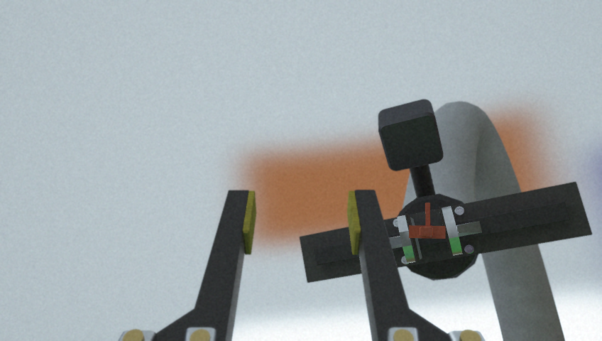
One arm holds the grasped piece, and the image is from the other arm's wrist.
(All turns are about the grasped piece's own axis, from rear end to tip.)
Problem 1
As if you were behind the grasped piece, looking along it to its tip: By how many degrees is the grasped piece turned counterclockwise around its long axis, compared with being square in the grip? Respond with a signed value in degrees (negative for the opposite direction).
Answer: +12.0
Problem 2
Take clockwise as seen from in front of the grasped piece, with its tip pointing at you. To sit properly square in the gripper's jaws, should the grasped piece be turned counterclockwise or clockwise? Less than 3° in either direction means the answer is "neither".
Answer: counterclockwise
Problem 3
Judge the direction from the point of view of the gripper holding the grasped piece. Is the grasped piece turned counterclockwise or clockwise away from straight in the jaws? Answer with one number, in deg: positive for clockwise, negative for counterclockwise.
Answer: -12.0
